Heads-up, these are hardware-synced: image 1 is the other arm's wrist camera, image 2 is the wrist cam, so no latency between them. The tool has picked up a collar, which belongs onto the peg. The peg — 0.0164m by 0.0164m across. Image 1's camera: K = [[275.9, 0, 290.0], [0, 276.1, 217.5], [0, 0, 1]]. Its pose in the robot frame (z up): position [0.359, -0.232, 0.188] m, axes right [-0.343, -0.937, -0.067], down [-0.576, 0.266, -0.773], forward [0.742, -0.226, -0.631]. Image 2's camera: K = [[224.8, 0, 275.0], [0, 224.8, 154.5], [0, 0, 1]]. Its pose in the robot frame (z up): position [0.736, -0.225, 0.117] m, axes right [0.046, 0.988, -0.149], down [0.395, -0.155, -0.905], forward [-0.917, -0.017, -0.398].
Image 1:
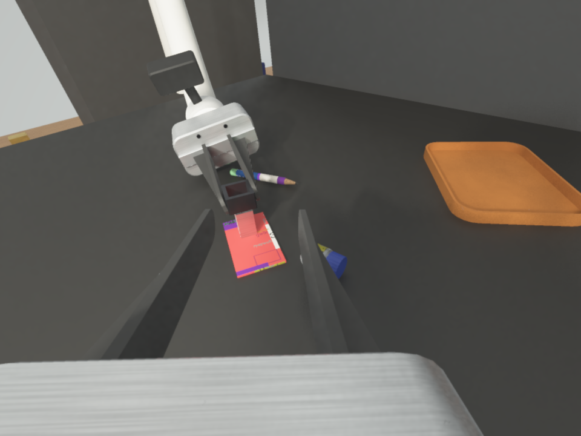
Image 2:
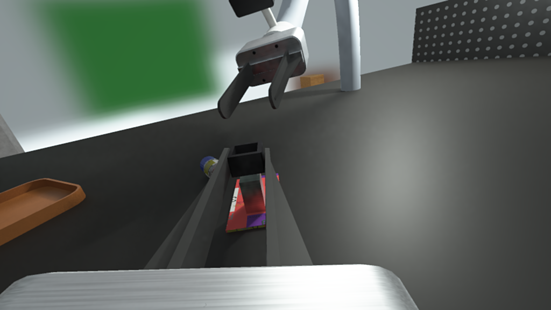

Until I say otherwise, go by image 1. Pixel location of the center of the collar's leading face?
x=240, y=204

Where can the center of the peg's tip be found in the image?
x=242, y=208

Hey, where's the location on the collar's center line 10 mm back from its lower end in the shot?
x=238, y=195

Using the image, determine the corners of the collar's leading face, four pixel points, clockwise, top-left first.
x=224, y=200, x=250, y=193, x=257, y=208, x=229, y=215

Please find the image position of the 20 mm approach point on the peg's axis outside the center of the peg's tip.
x=238, y=190

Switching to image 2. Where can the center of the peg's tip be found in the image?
x=249, y=176

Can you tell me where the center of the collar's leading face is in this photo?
x=249, y=167

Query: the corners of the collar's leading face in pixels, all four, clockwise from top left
x=235, y=163, x=265, y=158, x=265, y=173, x=231, y=178

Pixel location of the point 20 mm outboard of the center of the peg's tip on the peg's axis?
x=244, y=153

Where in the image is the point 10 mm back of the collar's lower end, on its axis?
x=247, y=156

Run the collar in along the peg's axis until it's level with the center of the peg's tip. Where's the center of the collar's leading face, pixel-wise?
x=251, y=174

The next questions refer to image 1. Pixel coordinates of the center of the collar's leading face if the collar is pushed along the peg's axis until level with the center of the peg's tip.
x=242, y=209

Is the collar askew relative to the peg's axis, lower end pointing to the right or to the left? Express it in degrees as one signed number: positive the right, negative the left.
0

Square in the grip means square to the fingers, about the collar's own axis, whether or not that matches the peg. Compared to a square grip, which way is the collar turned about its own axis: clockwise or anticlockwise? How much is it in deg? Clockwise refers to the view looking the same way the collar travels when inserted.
0°

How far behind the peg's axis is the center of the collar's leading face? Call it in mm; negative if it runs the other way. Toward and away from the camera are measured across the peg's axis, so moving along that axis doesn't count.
-2.4
